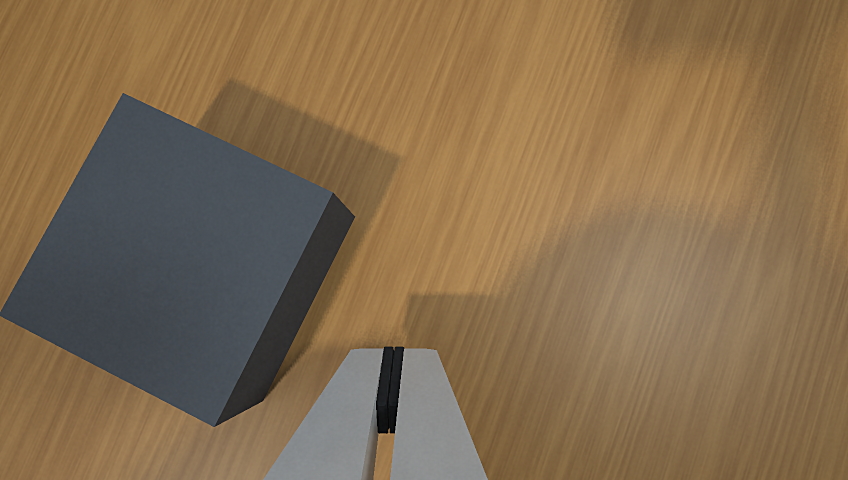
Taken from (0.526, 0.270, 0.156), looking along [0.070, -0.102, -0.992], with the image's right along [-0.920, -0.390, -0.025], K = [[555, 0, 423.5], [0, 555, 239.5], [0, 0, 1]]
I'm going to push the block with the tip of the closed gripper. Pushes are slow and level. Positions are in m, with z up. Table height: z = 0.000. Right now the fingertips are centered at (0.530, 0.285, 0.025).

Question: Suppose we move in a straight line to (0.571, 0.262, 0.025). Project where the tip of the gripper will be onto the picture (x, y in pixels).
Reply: (277, 205)

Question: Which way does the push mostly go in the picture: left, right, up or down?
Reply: up

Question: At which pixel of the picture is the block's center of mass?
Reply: (198, 259)

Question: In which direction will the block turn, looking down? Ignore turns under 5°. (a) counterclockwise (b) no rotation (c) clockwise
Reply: a

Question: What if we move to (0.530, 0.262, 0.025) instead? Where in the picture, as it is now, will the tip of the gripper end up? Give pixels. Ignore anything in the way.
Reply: (433, 268)
